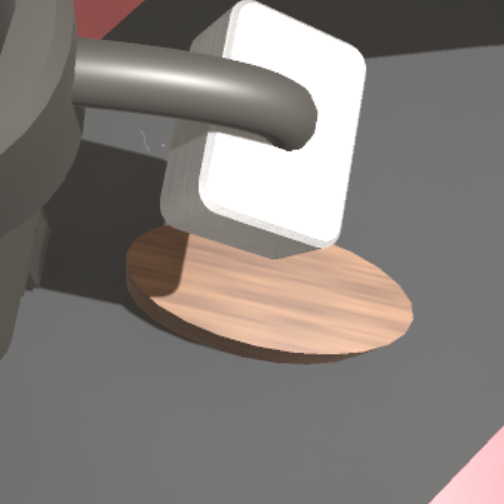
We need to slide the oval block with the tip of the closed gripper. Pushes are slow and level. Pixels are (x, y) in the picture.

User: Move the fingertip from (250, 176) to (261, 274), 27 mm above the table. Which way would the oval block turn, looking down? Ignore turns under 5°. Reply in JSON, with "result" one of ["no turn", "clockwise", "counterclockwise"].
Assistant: {"result": "no turn"}

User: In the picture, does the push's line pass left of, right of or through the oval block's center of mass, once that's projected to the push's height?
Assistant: Through it

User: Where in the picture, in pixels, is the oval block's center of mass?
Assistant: (260, 295)

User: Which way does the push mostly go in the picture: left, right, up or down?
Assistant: down
